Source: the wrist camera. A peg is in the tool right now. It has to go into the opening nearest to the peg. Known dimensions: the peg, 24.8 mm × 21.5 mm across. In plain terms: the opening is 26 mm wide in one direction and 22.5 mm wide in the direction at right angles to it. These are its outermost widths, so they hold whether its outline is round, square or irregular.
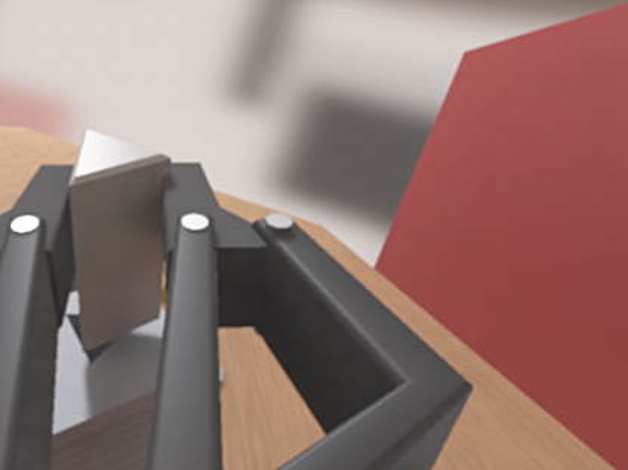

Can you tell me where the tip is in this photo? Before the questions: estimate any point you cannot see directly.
(111, 319)
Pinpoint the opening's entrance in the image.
(100, 328)
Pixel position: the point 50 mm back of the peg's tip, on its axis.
(109, 179)
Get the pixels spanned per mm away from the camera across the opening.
2.1
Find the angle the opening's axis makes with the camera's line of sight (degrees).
52.9 degrees
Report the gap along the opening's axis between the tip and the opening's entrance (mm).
4.4 mm
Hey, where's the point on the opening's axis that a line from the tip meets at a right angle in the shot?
(98, 316)
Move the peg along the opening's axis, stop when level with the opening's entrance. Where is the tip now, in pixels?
(113, 331)
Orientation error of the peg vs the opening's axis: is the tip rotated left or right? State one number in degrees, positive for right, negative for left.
-4.4
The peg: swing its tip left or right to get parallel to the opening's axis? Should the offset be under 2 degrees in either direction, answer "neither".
Right
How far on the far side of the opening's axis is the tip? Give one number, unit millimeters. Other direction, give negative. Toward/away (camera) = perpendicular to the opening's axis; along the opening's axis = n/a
-2.7
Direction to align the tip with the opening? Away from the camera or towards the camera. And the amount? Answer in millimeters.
Away, 2.7 mm
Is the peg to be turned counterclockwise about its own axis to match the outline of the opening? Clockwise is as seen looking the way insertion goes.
Yes
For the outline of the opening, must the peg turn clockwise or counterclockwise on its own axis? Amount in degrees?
Counterclockwise, 25.8 degrees
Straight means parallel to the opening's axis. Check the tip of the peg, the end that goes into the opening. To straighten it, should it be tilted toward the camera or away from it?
Toward the camera
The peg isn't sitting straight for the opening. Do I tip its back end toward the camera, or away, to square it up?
Away
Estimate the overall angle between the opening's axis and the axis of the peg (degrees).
15.4 degrees
